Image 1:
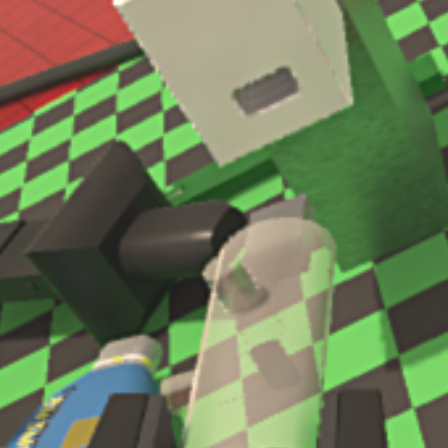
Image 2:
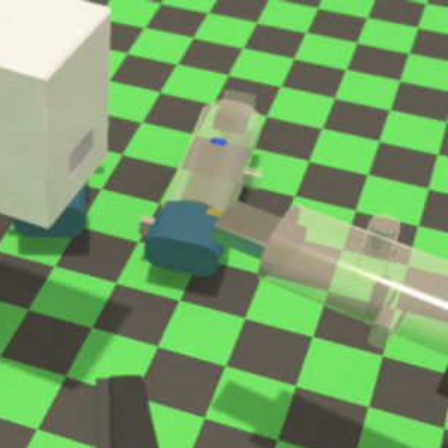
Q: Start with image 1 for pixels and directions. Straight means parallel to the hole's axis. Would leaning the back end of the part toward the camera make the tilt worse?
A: No
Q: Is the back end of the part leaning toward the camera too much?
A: No
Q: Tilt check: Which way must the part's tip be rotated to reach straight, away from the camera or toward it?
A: The tip must be rotated 2.7° away from the camera.
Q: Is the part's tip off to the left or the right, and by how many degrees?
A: The right, 5.2°
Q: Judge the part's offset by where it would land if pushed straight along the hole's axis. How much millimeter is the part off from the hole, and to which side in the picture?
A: 2 mm to the right
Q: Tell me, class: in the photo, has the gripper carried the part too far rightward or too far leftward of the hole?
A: It has carried it too far rightward.
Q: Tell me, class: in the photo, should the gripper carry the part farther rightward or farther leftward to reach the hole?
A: It should carry it farther leftward.
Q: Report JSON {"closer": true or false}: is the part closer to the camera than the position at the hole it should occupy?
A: {"closer": false}
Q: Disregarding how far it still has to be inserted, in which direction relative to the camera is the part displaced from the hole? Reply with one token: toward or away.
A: away
